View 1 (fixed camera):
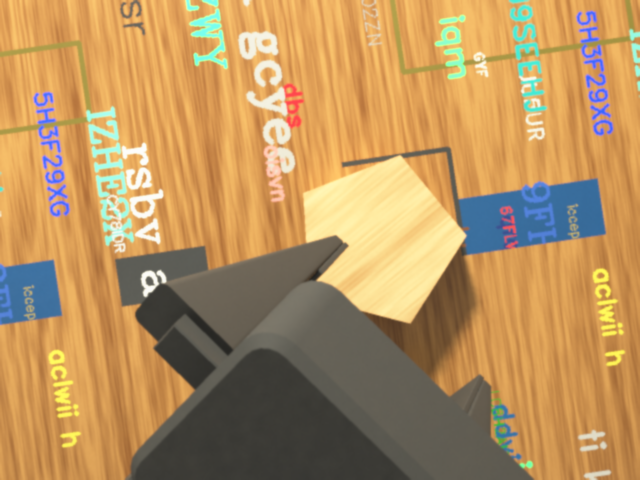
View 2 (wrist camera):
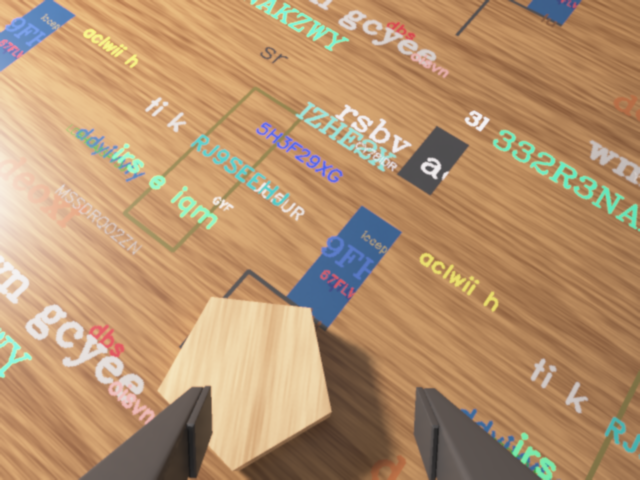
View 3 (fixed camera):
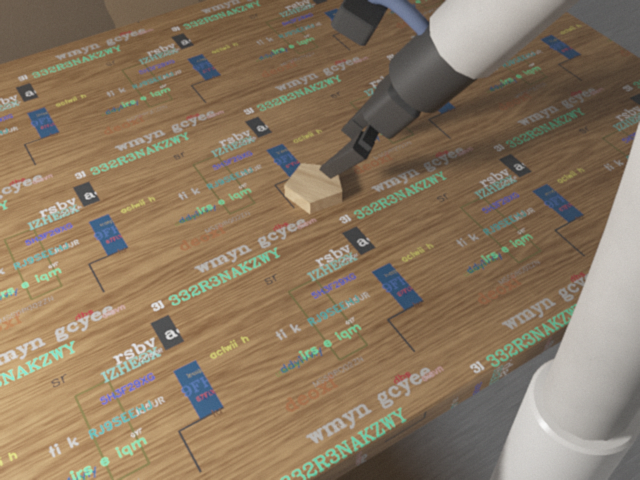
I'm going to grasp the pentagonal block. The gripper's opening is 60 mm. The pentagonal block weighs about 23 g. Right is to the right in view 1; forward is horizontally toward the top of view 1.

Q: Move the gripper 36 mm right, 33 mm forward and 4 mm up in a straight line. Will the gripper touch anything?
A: No.
